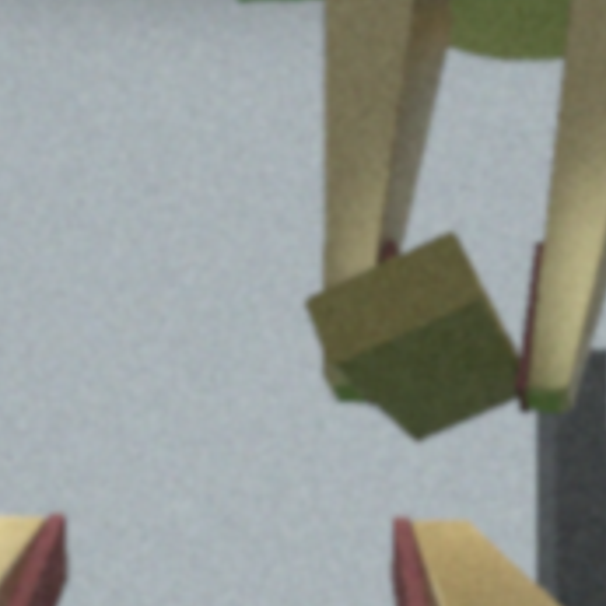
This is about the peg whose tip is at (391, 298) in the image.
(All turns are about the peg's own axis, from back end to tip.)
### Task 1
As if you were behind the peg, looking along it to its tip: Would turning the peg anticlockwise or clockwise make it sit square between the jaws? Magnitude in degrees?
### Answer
27° anticlockwise

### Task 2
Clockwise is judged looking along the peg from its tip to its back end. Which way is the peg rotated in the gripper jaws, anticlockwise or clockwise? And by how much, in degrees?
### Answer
27° anticlockwise

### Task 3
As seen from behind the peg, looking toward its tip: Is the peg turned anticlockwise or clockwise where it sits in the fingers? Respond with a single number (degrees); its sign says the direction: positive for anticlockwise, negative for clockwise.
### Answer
-27

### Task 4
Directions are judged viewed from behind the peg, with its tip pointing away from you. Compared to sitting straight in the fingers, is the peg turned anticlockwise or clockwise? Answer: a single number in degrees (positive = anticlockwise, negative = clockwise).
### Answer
-27
